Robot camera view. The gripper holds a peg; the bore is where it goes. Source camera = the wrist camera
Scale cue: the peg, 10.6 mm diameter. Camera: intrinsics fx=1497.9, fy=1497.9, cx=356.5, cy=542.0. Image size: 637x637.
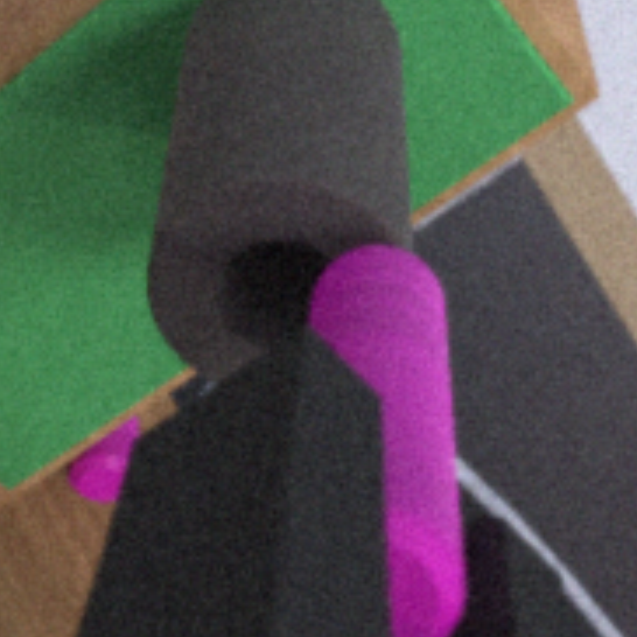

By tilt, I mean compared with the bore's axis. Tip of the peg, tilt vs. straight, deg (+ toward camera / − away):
-15°
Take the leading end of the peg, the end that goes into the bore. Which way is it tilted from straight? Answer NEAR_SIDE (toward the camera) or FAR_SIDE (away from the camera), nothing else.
FAR_SIDE
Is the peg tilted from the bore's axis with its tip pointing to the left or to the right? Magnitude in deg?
Right, 2°
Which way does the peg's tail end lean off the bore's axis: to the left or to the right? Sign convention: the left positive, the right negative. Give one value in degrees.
2
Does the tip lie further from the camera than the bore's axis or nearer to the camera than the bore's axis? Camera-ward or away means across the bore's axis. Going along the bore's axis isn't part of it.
Nearer
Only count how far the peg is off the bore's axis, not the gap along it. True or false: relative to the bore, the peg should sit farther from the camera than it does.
True
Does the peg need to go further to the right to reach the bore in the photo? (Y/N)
N
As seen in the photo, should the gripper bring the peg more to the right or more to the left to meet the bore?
It should bring it more to the left.
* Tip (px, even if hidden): (378, 303)
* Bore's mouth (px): (281, 296)
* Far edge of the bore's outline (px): (281, 349)
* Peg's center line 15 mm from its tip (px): (375, 376)
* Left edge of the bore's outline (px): (215, 295)
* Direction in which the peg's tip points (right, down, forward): [0.03, -0.49, 0.87]
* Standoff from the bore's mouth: 3.8 mm
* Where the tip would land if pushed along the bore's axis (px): (377, 276)
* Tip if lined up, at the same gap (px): (279, 323)
